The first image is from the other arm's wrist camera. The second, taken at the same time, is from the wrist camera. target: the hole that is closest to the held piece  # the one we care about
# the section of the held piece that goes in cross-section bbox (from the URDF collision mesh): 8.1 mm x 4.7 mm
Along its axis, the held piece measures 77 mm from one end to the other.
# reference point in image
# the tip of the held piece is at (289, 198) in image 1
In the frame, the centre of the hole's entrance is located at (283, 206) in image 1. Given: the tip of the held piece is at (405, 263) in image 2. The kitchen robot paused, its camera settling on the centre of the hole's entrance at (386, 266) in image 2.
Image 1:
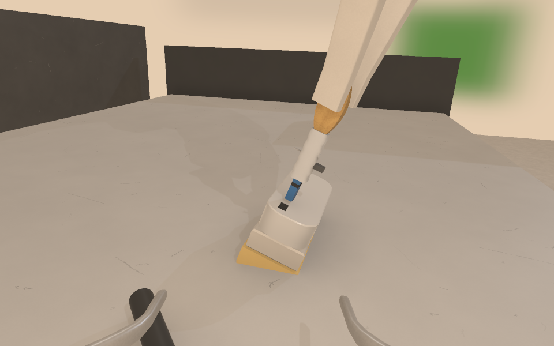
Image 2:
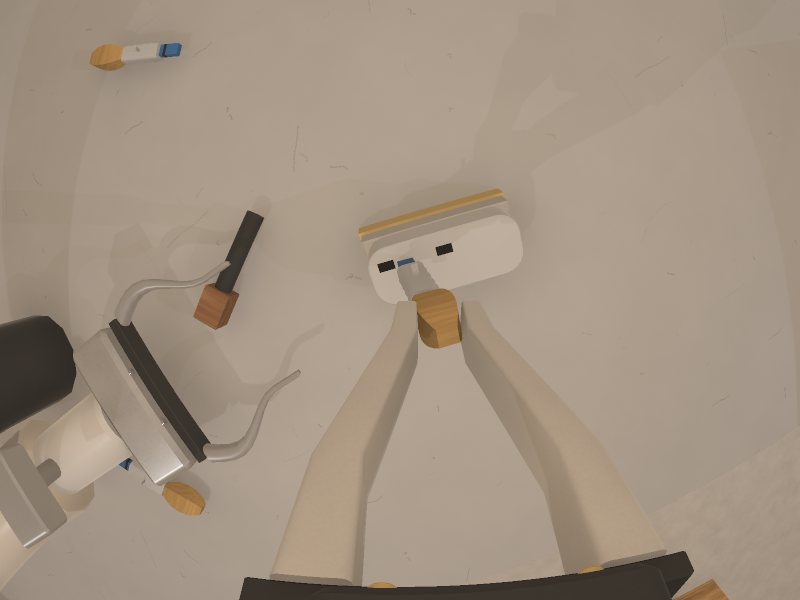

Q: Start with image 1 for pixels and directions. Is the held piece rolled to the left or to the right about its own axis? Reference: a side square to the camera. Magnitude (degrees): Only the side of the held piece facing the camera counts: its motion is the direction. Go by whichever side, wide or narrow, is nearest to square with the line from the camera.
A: Unclear from this view: probably between 38° left and 2° left. I'd look again from closer, or from another side.

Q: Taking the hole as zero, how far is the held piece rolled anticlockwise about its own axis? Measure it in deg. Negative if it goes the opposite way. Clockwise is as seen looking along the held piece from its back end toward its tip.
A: -4

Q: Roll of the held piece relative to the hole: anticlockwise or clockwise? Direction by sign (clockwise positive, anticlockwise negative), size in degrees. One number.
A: 4

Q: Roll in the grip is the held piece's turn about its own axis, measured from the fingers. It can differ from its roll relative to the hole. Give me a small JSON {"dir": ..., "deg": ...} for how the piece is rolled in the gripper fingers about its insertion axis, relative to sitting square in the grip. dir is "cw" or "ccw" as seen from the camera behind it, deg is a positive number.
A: {"dir": "ccw", "deg": 12}

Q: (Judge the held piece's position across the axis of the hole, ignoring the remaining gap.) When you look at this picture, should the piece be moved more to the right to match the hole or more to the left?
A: left

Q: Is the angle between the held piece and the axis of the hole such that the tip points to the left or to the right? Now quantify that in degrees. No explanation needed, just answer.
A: Left, 1°

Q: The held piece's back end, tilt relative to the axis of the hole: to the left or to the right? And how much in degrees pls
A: Right, 1°

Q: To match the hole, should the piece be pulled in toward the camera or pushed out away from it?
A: Pulled in

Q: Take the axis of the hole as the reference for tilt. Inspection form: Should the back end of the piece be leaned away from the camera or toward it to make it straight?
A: The back end should be leaned 7° toward the camera.

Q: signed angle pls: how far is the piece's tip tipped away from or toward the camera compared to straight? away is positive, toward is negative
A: -7°

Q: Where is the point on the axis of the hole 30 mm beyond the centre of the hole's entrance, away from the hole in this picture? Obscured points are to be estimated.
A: (302, 162)

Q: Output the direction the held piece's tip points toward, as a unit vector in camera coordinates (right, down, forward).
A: [-0.39, 0.88, 0.27]

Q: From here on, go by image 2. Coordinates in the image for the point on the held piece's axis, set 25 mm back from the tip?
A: (416, 281)

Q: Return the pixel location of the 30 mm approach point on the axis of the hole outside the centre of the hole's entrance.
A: (388, 291)

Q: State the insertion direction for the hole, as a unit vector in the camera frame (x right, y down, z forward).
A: [-0.06, -0.44, 0.90]

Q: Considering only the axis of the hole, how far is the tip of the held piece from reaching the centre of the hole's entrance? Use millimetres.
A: 1.7 mm

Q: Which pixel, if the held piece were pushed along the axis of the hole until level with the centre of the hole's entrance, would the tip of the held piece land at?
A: (405, 262)

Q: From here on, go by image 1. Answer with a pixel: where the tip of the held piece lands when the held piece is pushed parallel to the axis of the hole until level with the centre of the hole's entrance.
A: (288, 201)
